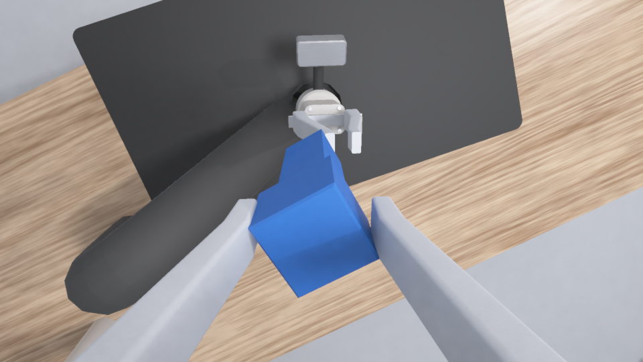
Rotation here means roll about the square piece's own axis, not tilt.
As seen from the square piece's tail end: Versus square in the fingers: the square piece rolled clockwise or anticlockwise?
anticlockwise

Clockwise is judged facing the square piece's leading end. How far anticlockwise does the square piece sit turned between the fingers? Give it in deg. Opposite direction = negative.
-28.8
